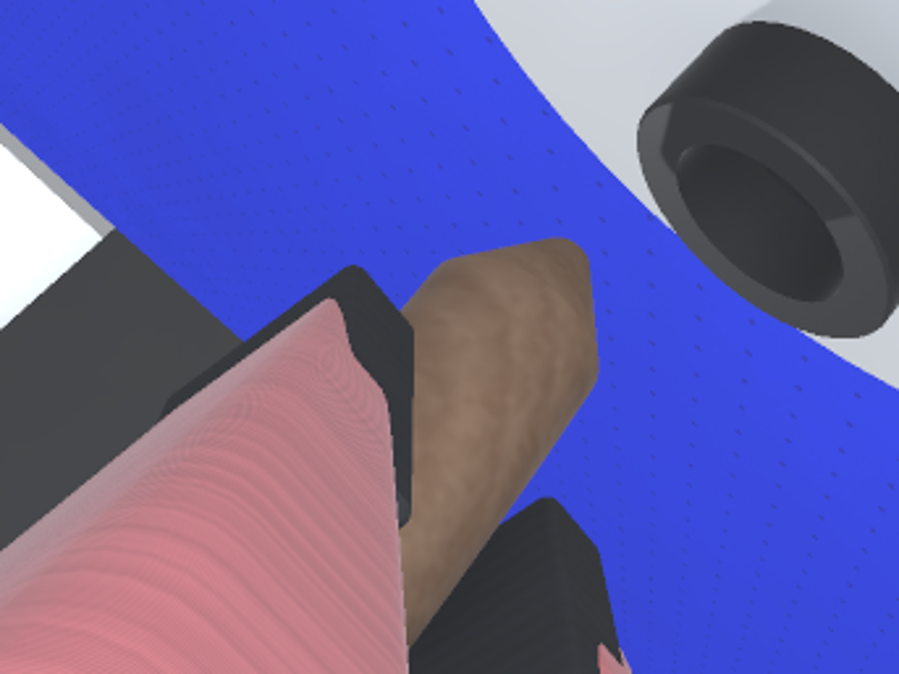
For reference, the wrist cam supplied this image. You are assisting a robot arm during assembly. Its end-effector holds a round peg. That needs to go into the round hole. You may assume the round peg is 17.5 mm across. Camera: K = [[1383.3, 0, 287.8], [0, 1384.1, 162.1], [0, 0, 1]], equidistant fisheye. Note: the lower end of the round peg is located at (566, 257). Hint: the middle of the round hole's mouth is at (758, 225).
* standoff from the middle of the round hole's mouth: 9.8 mm
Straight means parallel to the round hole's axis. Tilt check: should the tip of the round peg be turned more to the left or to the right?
right
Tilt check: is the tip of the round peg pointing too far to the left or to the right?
left
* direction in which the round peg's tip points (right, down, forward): [0.58, -0.59, 0.56]
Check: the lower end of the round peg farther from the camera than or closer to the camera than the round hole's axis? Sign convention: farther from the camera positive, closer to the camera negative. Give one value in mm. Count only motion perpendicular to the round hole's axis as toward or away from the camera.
11.8
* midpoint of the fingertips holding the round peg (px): (386, 482)
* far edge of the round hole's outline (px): (724, 256)
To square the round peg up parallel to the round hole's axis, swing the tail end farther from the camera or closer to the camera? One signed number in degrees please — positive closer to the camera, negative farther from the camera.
-17
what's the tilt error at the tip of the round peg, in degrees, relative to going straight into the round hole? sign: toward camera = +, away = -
-17°
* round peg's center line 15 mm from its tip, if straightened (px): (456, 369)
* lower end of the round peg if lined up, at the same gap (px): (689, 303)
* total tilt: 18 degrees
